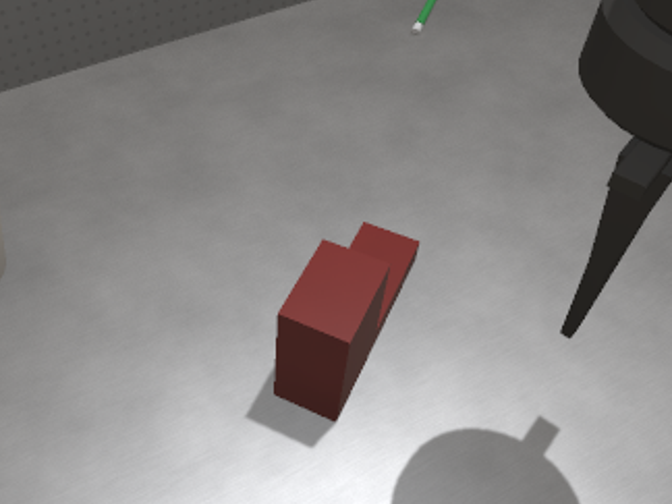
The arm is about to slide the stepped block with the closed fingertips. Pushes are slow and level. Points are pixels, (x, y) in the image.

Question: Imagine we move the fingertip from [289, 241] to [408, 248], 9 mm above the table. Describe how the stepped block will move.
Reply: It slides, and turns clockwise by about 20° (seen from above).

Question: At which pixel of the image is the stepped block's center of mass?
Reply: [340, 318]
